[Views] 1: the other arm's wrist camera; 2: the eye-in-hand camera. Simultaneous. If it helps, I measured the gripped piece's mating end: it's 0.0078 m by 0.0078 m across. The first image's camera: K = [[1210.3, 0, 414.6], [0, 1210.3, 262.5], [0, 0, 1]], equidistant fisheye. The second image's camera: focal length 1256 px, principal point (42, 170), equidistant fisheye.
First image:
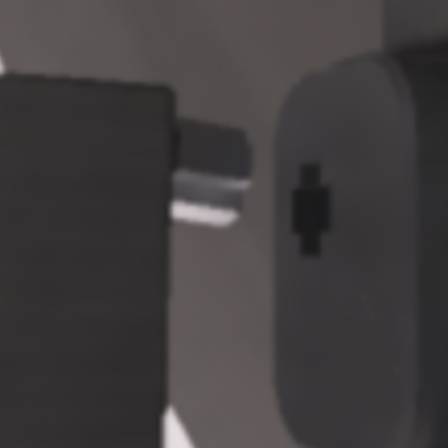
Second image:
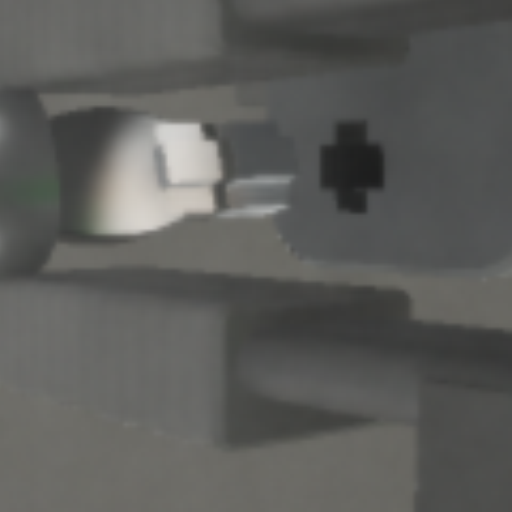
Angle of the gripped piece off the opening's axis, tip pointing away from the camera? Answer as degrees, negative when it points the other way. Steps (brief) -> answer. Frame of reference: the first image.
If it were straight, the gripped piece would be seen about 69° from end-on
It's seen about 72° from end-on
Its rear end leans 72 - 69 = 3° away from the camera, so its tip points towards the camera
Final answer: -3
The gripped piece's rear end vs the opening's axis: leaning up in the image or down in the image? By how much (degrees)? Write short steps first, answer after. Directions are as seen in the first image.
Tip at (237, 177)
10 mm back along its center line: (127, 158)
If it were straight, that would be at (126, 174)
The difference has a component of 16.6 px up in the image
At about 11.86 px/mm, that's 16.6 / 11.86 = 1.4 mm
Its rear end leans asin(1.4 / 10) = 8° that way, so its tip points down in the image
Final answer: 8 deg up
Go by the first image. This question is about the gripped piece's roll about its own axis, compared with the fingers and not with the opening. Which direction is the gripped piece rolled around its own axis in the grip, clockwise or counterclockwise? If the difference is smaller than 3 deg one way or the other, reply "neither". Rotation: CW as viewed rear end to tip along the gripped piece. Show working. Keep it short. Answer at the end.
Across its tip, its midline runs from (234, 219) to (239, 136)
Square in the fingers, that would run from (231, 221) to (243, 134)
So it's rolled about 14° counterclockwise
Final answer: Counterclockwise
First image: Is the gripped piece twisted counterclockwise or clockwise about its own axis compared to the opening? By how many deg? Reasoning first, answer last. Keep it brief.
Across its tip, its midline runs from (234, 219) to (239, 136)
Matched to the opening, that would run from (231, 221) to (243, 134)
So it's rolled about 15° counterclockwise
Final answer: 15 deg counterclockwise
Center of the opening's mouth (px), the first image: (310, 209)
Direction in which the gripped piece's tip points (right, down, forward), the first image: [0.88, 0.14, 0.45]
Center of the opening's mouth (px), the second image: (350, 166)
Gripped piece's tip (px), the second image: (275, 167)
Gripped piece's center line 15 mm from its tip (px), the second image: (127, 175)
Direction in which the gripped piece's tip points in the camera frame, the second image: [0.93, -0.05, 0.38]
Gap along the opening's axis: 7.0 mm
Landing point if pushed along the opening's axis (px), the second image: (331, 167)
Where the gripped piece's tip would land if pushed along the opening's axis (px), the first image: (310, 180)
